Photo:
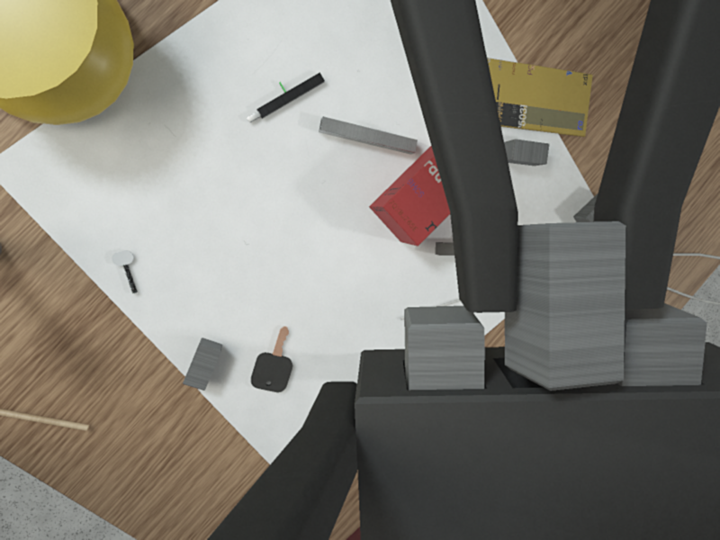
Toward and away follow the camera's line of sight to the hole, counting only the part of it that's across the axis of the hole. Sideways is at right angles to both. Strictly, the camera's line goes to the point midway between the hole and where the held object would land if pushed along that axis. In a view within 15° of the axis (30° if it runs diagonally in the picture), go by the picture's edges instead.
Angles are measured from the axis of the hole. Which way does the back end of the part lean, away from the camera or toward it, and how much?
Away from the camera, 6 degrees.
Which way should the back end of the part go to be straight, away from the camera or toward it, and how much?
Toward the camera, 6 degrees.
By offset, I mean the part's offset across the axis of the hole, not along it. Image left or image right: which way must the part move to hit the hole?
Image left
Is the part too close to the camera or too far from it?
Too close
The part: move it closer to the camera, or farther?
Farther
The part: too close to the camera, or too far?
Too close
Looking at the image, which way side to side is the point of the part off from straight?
Right
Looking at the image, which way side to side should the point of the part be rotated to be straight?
Left
